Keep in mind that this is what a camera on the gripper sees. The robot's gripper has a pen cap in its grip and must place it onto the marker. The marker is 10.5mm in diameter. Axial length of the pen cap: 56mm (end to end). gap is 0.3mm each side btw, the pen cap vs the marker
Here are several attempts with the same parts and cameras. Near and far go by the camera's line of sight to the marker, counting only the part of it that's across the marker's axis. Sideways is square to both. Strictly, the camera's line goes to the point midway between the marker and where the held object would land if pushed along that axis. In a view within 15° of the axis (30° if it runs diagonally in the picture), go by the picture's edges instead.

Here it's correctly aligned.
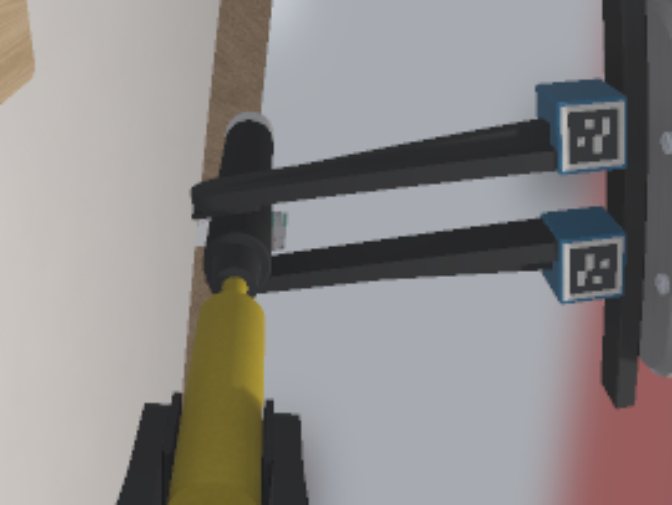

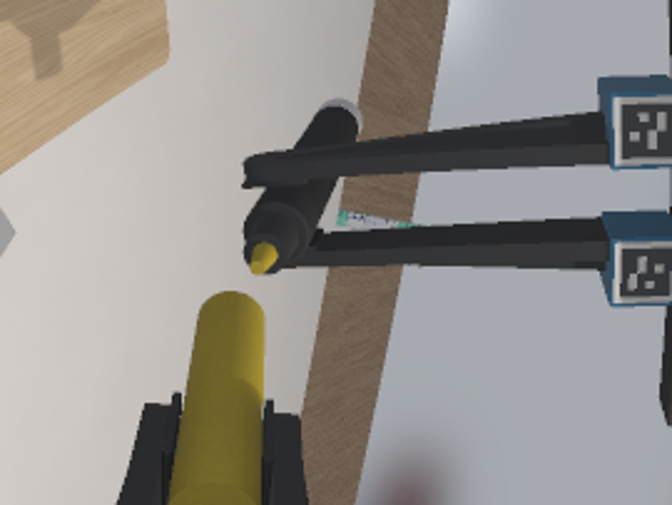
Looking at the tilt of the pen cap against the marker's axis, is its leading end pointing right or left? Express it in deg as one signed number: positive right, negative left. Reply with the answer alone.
-11
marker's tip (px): [257, 268]

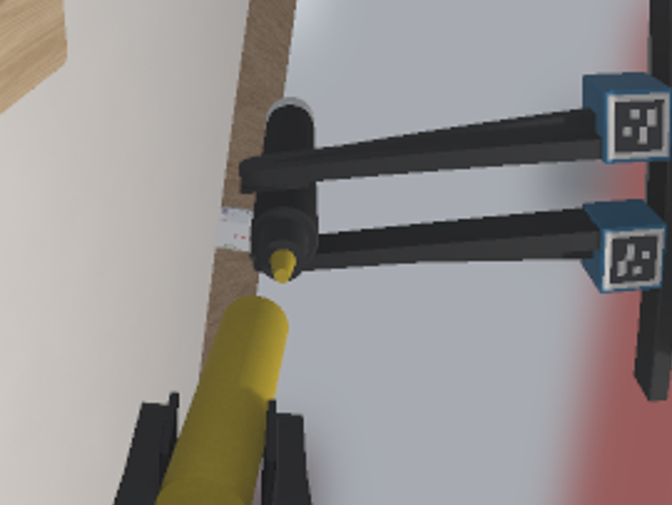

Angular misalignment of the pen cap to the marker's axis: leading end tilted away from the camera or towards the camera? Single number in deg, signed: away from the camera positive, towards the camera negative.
1

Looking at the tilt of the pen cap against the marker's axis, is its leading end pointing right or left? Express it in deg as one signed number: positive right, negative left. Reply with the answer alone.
5

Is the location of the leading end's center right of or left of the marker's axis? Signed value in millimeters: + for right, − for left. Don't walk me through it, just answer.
-4.4
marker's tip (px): [282, 276]

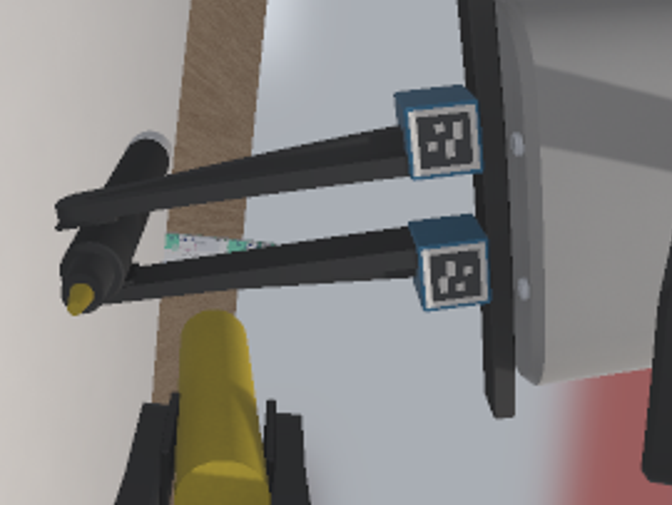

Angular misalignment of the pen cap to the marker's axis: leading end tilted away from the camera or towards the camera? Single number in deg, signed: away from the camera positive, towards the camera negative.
6

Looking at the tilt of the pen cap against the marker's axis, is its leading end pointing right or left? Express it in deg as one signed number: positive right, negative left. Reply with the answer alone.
-3

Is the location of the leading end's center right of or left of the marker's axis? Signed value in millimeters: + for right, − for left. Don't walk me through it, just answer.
28.4
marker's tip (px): [74, 309]
